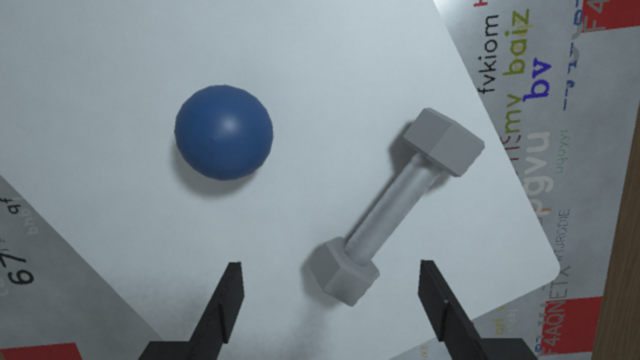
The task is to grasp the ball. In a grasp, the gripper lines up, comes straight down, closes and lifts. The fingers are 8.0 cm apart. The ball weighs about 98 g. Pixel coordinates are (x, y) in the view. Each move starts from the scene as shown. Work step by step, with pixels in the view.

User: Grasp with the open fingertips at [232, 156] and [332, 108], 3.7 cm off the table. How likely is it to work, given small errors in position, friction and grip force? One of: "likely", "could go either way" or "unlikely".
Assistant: Way in: a finger hits the ball at [212, 155].
Answer: unlikely

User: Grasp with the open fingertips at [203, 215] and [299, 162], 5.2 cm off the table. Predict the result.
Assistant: Way in: clear.
Between the pads: nothing. They close 0.3 cm to the side of it.
Answer: The fingers miss it, and close on air.
